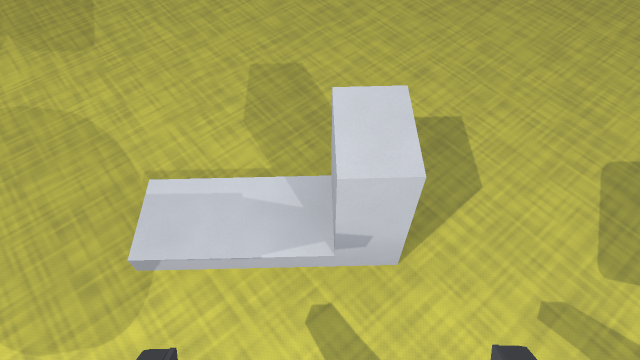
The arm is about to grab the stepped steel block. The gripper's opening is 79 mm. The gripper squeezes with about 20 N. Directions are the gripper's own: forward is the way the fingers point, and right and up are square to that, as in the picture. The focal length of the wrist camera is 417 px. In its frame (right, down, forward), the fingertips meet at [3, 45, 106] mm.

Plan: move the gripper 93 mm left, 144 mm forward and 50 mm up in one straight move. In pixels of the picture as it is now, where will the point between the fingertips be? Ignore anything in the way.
[159, 110]

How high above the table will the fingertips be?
17 mm

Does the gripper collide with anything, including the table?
Yes

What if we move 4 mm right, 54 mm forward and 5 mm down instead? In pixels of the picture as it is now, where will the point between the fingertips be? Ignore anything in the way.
[340, 274]

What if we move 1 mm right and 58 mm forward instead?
[332, 257]

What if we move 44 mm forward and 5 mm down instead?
[330, 285]

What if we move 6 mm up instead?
[333, 337]

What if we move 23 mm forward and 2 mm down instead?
[331, 313]
